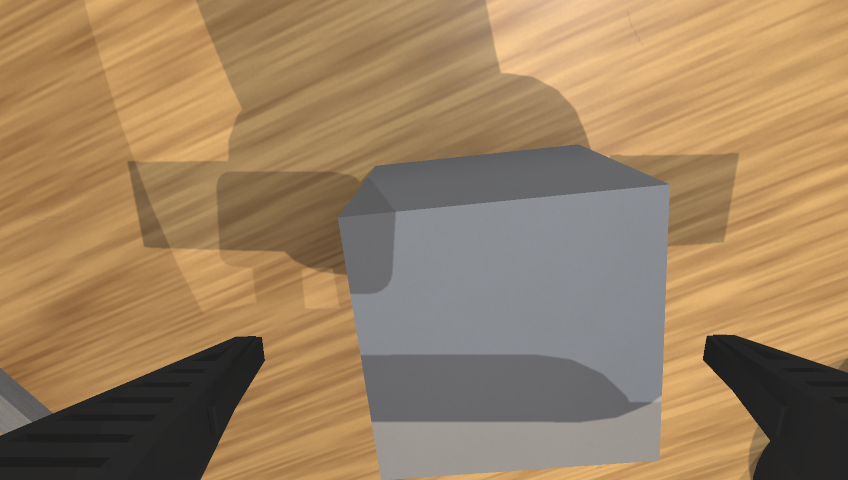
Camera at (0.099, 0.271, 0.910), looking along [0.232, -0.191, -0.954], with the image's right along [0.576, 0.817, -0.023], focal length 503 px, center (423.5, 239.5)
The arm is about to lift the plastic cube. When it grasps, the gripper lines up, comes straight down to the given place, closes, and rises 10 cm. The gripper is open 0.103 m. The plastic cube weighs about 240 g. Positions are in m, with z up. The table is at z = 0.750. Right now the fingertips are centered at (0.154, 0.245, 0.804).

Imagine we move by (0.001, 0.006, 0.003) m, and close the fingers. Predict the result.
It's held firmly, and lifts cleanly.
